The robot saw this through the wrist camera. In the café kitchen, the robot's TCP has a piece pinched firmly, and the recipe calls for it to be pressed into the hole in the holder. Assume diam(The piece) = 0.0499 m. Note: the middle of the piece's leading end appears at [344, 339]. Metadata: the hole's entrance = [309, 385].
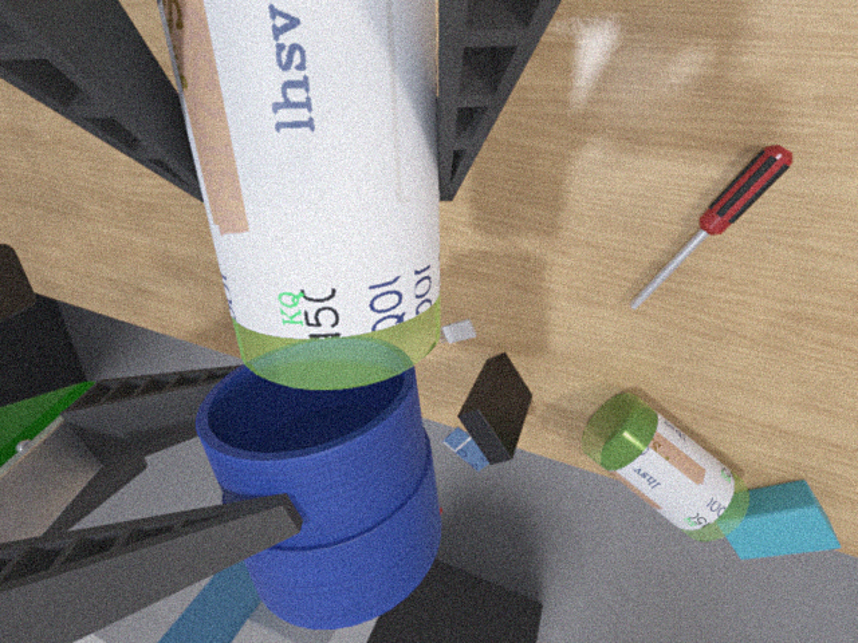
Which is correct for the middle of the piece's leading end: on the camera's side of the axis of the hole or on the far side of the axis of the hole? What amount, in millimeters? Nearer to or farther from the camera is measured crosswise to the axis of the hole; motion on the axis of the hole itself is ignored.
3.7 mm to the camera's side
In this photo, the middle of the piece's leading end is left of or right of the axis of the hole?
right
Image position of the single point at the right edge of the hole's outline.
[402, 361]
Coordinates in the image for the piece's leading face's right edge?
[428, 325]
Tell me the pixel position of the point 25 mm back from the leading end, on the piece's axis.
[333, 245]
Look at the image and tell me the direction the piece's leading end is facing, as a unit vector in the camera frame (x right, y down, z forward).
[0.03, 0.90, 0.43]
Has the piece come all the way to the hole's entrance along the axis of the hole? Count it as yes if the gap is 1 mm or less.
no
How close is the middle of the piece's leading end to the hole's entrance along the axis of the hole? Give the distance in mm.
13.0 mm
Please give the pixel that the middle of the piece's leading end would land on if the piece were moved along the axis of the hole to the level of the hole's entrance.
[353, 381]
